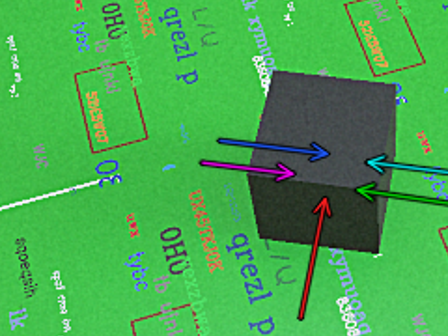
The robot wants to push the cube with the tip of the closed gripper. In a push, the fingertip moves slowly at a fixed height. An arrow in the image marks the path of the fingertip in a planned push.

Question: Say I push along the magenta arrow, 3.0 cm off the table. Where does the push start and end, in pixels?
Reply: From (202, 162) to (292, 173)

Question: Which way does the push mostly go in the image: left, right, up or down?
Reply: right

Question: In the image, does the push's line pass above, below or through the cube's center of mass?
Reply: Below it

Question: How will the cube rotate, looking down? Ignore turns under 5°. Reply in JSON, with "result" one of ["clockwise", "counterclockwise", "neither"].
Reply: {"result": "counterclockwise"}
